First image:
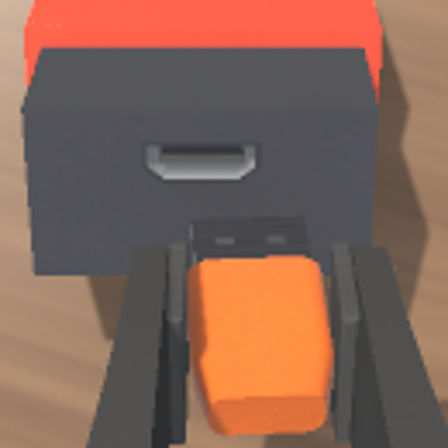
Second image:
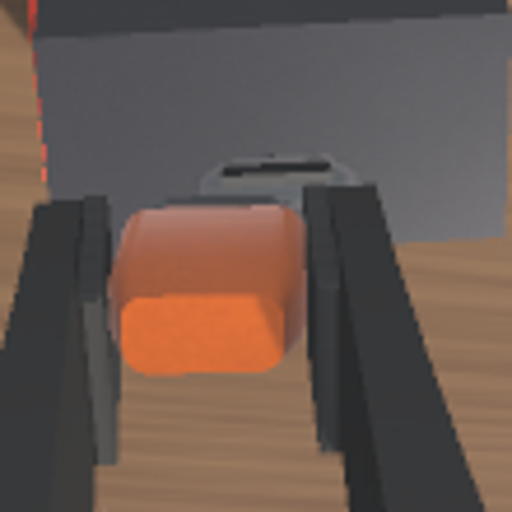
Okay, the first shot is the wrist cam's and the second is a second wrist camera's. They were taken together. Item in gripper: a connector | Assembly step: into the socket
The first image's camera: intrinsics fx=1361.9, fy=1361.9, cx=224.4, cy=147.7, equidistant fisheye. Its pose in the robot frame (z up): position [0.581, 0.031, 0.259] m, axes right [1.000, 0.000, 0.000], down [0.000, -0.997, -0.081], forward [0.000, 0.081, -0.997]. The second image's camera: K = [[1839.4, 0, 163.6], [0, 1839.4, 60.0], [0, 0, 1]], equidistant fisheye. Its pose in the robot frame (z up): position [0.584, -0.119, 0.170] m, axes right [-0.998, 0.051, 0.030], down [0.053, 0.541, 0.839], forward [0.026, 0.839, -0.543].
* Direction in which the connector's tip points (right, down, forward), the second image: [0.07, -0.23, 0.97]
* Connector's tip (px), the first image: (247, 229)
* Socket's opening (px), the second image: (277, 183)
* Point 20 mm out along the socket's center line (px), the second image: (288, 293)
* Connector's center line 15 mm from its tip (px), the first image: (257, 317)
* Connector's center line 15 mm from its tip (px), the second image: (211, 271)
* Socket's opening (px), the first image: (201, 162)
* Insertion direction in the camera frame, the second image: [0.00, -0.44, 0.90]
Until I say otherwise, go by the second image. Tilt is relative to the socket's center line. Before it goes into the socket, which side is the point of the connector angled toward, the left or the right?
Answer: It's angled toward the right.
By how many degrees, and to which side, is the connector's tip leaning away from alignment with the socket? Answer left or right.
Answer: 3 degrees, right
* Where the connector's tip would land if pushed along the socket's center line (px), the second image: (216, 156)
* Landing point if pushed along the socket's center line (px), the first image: (246, 186)
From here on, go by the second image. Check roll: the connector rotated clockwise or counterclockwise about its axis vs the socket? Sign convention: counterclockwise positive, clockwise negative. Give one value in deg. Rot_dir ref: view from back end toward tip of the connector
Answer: 0
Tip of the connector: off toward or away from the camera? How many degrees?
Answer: Away, 13°
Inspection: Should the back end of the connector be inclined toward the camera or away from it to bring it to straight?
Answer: The back end should be inclined 13° away from the camera.
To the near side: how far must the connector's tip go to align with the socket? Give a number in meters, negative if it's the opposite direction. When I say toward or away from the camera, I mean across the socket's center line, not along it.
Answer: -0.004
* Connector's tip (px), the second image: (219, 217)
